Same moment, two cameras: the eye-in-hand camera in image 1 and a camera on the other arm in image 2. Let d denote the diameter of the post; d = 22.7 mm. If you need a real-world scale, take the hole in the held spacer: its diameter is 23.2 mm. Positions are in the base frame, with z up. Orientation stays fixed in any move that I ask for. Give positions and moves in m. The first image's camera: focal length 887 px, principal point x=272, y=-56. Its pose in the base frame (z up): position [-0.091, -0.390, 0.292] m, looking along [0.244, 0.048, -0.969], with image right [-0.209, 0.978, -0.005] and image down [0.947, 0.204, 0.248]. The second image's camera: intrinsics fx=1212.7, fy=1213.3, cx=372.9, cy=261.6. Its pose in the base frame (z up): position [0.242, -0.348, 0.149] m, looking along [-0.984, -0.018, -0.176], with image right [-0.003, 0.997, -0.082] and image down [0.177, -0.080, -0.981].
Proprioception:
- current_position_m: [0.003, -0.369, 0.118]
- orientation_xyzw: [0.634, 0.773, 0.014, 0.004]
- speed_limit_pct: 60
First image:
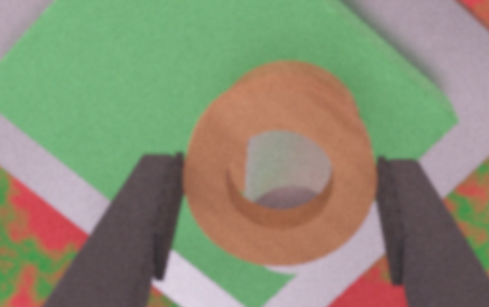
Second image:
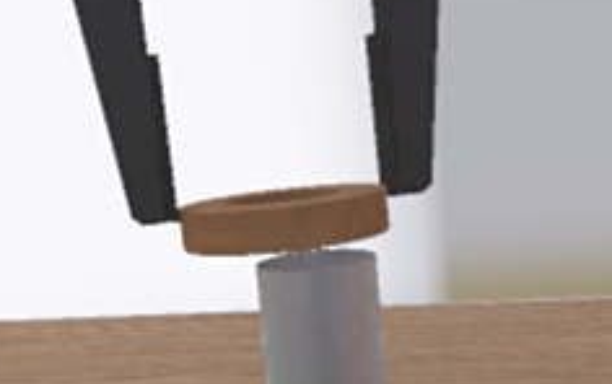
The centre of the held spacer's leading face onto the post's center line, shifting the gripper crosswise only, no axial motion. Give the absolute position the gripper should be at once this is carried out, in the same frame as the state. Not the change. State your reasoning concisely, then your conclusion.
Now at [0.003, -0.369, 0.118]
Move by [0.017, 0.006, 0.000]
x: 0.003 + 0.017 = 0.020
y: -0.369 + 0.006 = -0.363
z: 0.118 + 0.000 = 0.118
Answer: [0.020, -0.363, 0.118]
